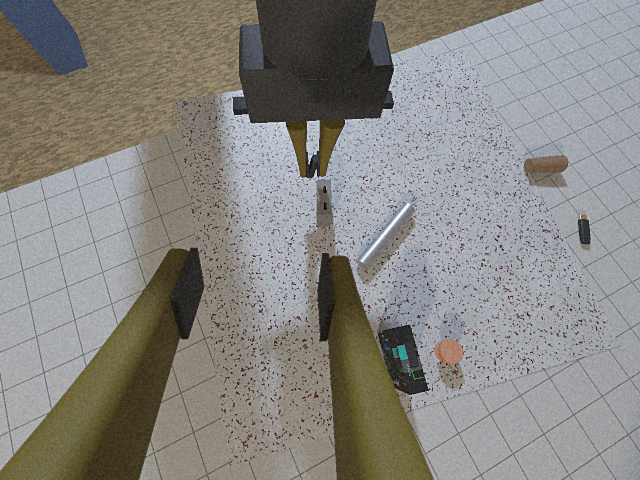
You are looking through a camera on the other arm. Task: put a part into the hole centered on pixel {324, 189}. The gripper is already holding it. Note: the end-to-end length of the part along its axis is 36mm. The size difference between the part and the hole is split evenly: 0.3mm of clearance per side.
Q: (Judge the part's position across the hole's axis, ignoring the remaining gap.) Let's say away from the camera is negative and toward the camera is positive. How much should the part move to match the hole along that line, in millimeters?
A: +10.0 mm
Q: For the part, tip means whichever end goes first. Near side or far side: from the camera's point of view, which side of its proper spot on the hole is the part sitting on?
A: Far side
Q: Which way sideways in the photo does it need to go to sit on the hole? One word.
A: right
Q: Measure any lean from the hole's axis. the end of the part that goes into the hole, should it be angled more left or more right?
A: right
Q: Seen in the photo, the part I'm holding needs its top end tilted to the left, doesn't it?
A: Yes
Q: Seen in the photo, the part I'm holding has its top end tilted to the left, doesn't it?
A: No
